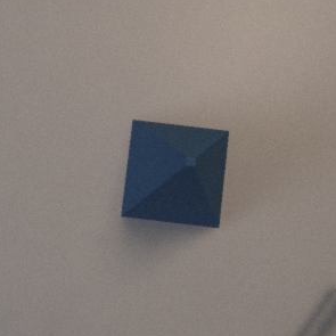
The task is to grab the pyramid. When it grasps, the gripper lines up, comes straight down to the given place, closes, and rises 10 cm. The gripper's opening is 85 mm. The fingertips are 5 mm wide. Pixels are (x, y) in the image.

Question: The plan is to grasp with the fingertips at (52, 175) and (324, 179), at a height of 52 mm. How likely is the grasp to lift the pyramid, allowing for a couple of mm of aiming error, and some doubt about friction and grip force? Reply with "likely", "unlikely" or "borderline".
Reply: borderline
